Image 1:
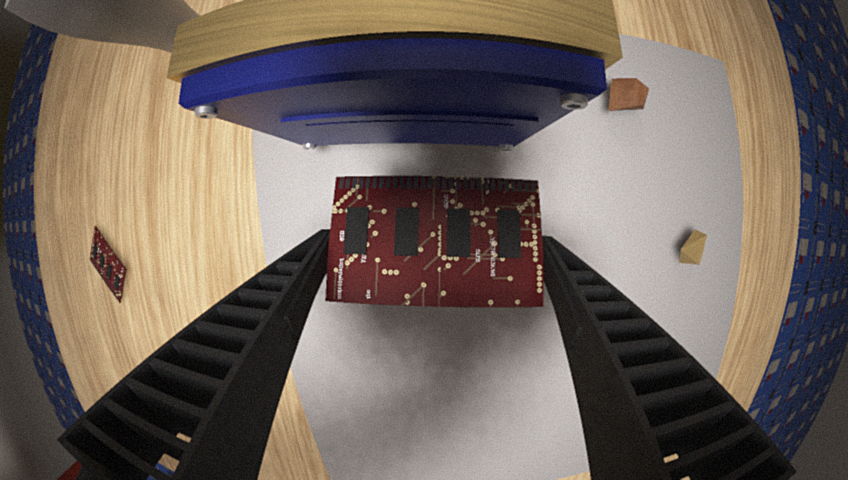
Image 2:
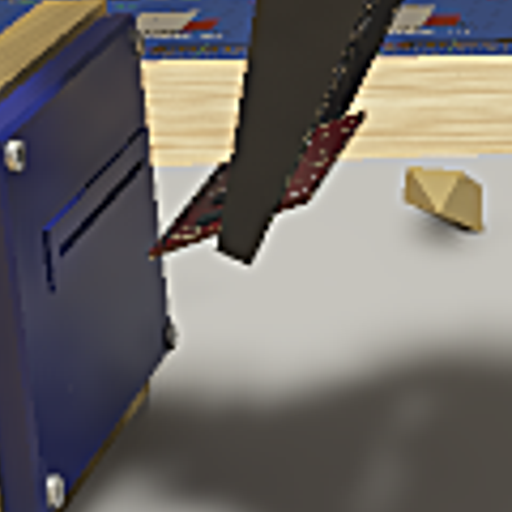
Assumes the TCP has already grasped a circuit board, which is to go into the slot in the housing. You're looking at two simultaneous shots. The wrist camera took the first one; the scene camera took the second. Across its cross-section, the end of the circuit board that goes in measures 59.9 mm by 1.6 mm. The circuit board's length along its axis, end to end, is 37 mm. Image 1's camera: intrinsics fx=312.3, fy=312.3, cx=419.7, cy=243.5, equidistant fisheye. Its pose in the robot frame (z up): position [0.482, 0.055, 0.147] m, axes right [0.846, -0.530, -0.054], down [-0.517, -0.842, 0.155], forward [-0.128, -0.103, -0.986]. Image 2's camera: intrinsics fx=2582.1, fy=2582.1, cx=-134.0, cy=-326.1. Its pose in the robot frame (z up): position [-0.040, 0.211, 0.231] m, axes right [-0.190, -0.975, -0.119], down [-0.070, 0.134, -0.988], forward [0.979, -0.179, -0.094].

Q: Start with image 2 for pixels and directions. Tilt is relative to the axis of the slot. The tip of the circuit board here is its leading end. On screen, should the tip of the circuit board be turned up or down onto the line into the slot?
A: up
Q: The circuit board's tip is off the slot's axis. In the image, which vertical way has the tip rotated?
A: Down
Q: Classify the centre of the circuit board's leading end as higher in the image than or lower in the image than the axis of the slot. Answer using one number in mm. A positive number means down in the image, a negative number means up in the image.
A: 0.7
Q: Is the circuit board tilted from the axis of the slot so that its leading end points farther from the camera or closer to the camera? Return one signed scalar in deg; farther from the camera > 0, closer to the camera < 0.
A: 6.0
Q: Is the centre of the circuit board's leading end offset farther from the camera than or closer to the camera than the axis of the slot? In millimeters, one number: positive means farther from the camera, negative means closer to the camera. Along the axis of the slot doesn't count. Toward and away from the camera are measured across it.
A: 9.5
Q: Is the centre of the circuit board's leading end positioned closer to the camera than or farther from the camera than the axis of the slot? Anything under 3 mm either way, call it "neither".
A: farther
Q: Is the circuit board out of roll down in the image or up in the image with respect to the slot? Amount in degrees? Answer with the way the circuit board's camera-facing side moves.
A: 0.0°
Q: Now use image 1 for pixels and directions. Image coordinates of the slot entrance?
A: [406, 120]
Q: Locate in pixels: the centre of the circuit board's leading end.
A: [437, 176]
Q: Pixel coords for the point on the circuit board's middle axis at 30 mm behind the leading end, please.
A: [434, 281]
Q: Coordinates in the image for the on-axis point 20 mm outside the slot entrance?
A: [404, 190]
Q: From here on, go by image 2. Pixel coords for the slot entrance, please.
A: [103, 205]
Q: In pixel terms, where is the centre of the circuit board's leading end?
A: [186, 209]
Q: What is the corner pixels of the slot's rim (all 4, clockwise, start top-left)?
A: [141, 158], [142, 168], [60, 258], [59, 247]
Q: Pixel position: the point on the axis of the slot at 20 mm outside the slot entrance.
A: [193, 206]
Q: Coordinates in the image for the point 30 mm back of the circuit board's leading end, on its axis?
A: [310, 163]
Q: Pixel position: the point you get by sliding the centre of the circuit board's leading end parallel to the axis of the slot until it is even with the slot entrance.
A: [116, 209]
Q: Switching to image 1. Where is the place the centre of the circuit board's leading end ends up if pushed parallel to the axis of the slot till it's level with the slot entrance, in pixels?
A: [438, 123]
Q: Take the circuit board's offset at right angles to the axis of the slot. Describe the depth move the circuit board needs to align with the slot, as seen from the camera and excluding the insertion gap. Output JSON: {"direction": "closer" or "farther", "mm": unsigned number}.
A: {"direction": "closer", "mm": 3.2}
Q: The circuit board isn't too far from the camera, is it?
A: Yes, it is.
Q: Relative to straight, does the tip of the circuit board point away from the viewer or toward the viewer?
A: away
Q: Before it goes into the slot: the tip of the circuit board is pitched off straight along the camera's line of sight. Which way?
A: Away from the lens
